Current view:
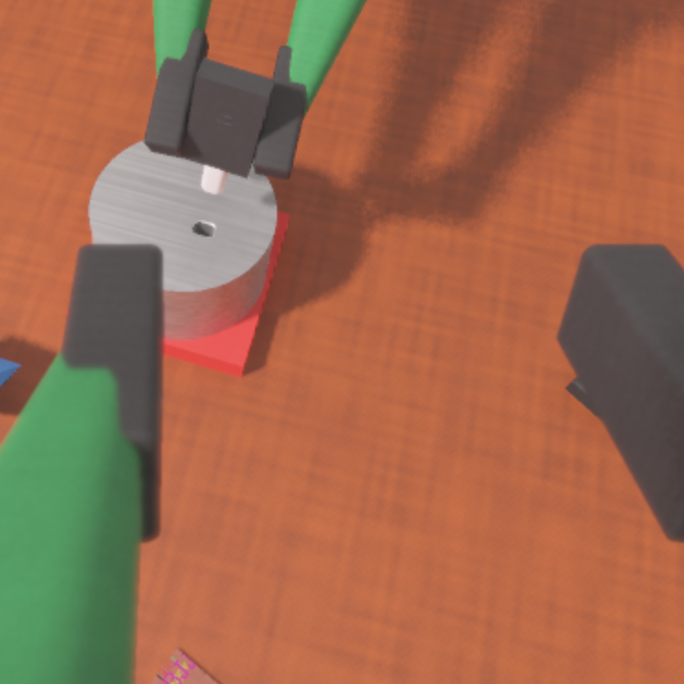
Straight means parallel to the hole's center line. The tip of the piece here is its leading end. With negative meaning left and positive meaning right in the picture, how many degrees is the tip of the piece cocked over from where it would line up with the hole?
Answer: -5°
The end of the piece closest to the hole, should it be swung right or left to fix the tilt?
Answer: It should be swung right.
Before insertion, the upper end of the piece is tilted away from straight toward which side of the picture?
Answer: Right
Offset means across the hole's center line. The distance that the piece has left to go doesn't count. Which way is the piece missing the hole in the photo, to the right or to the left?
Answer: It's missing it to the right.
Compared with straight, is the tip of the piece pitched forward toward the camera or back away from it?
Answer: The tip is pitched forward toward the camera.
